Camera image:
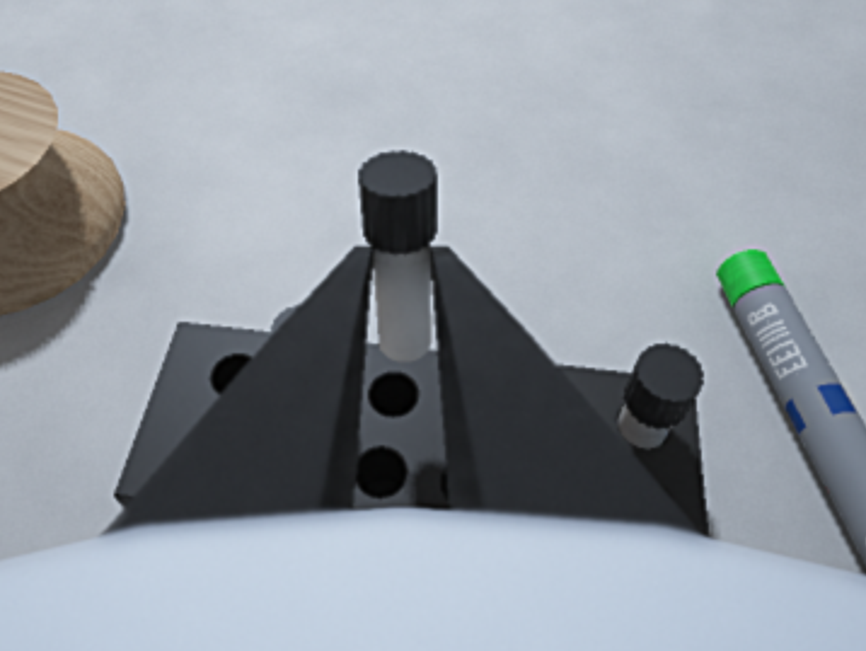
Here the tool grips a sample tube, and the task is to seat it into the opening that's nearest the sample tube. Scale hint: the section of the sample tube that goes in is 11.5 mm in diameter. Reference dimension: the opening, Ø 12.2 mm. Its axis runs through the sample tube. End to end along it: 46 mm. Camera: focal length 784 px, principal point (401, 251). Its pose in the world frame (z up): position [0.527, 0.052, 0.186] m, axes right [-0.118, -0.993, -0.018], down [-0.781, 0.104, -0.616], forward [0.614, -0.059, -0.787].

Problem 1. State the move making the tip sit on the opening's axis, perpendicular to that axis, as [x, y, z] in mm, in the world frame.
[3.3, 3.0, 0.0]
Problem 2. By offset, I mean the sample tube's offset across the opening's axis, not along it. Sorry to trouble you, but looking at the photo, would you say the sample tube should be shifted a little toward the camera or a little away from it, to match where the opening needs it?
away
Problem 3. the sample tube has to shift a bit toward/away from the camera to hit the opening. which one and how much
away, 3 mm
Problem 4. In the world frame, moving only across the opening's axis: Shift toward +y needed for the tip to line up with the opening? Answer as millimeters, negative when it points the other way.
+3
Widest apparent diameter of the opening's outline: 49 px
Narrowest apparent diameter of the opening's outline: 43 px
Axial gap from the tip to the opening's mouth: 28 mm
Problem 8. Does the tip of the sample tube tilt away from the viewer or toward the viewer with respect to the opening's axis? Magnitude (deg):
Toward, 11°
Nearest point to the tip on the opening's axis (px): (390, 333)
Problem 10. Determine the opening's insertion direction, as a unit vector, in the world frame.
[0.00, 0.00, -1.00]
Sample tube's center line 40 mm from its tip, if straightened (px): (401, 227)
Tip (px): (405, 344)
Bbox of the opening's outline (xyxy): [369, 372, 417, 416]
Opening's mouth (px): (393, 394)
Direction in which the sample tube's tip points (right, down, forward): [0.03, 0.76, 0.65]
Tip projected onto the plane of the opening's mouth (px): (406, 404)
